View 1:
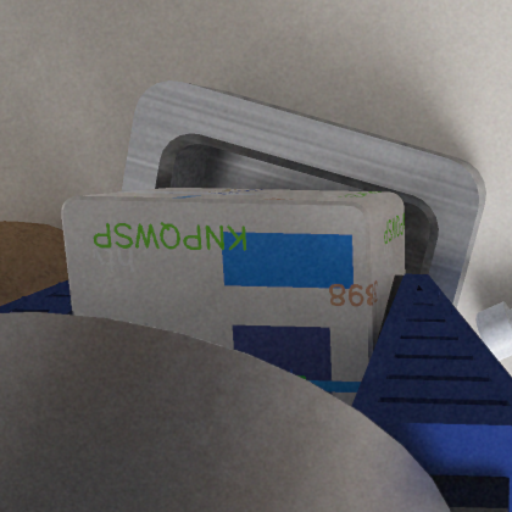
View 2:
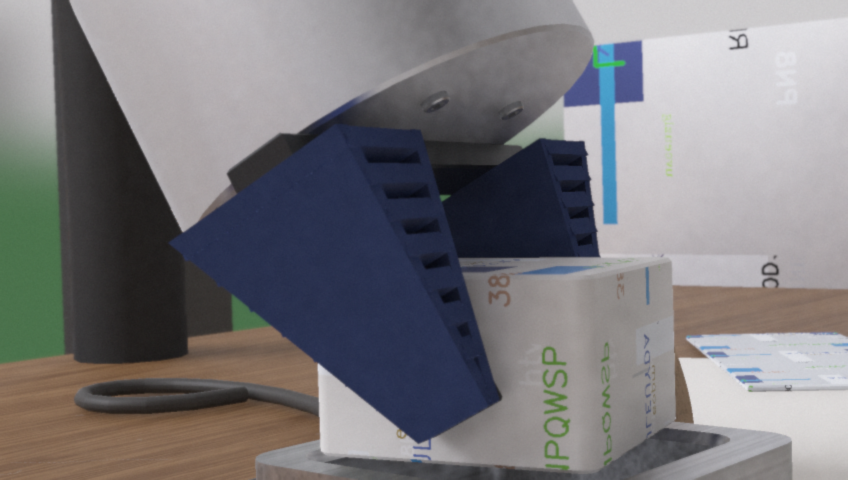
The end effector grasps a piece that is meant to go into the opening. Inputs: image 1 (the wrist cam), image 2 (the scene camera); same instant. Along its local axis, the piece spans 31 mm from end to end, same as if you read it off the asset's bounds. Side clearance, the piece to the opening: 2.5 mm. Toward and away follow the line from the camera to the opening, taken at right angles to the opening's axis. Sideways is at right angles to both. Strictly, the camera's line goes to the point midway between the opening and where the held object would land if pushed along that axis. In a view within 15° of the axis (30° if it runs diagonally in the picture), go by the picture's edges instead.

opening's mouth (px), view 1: x=277, y=300
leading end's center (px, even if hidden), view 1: x=287, y=310
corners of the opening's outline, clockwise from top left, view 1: x=173, y=137, x=434, y=211, x=373, y=450, x=130, y=384
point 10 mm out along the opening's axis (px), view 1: x=259, y=311
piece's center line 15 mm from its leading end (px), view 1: x=259, y=327
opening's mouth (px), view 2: x=519, y=446
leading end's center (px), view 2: x=505, y=437
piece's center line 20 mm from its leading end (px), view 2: x=502, y=326
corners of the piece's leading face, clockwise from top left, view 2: x=319, y=455, x=440, y=408, x=675, y=420, x=592, y=474
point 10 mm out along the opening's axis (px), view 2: x=518, y=391
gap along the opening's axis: 2.2 mm
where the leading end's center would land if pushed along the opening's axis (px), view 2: x=506, y=448
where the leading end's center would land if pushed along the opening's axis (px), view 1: x=290, y=307
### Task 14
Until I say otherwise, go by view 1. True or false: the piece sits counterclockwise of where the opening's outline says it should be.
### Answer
True.
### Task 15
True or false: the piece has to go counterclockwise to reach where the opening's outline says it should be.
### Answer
False.
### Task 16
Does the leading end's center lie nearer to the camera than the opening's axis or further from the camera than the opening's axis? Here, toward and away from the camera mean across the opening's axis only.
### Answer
nearer
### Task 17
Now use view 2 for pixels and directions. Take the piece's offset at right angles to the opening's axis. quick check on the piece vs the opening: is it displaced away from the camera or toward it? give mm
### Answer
toward the camera, 2.0 mm
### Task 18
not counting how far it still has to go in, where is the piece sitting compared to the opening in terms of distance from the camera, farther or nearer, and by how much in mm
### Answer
nearer, 2.0 mm
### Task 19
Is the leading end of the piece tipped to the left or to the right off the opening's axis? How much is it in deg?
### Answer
0 deg
